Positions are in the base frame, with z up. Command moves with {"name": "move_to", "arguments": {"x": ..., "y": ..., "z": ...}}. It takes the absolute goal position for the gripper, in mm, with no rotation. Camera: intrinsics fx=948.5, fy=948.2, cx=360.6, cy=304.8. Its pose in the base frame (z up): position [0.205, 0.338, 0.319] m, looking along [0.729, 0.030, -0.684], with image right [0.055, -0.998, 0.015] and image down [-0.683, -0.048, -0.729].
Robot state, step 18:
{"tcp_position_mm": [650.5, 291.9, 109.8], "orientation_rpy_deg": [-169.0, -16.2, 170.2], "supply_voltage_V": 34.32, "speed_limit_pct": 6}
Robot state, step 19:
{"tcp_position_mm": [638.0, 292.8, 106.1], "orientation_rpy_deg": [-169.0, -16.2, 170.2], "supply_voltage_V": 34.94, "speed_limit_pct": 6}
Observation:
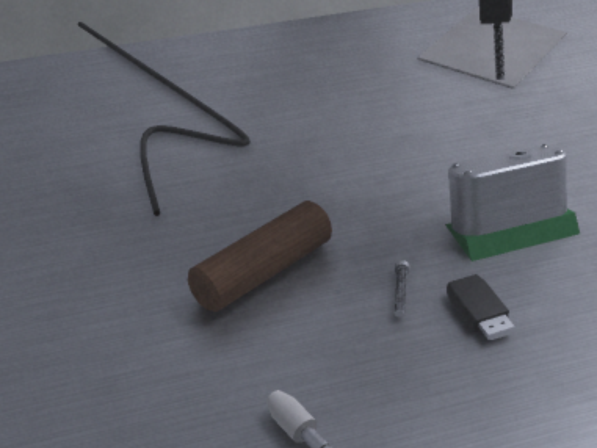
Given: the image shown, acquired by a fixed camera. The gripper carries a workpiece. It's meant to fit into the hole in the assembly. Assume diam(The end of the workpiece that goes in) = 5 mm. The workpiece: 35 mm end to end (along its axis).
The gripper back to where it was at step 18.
{"name": "move_to", "arguments": {"x": 650.5, "y": 291.9, "z": 109.8}}
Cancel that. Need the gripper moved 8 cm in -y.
{"name": "move_to", "arguments": {"x": 638.0, "y": 212.8, "z": 106.1}}
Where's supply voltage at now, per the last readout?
34.94 V
